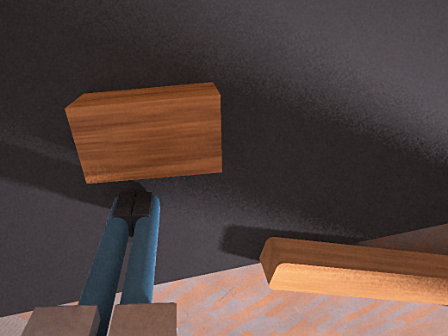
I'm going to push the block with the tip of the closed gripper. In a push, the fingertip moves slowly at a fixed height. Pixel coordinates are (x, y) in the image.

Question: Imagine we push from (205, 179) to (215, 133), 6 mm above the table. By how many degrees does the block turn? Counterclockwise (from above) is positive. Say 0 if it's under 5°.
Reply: 29
